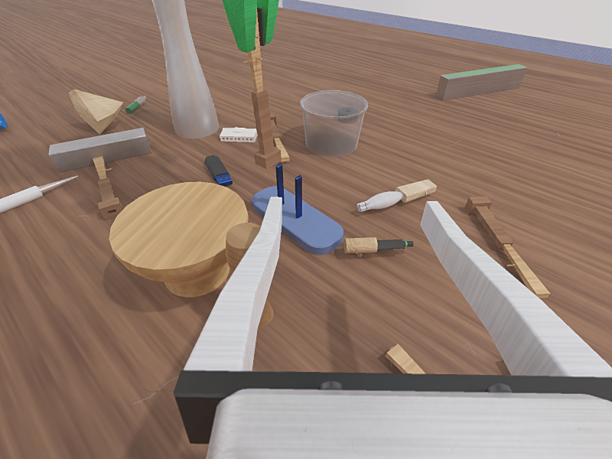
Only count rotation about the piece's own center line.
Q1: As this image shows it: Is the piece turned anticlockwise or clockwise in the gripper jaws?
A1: clockwise
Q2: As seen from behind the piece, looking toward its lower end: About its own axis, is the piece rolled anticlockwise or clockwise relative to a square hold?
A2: clockwise
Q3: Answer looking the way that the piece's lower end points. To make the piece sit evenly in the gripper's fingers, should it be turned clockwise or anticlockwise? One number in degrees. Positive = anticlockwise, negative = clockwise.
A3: 14
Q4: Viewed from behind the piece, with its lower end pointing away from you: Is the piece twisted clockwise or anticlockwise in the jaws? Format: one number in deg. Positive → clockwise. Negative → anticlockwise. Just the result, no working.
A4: 14
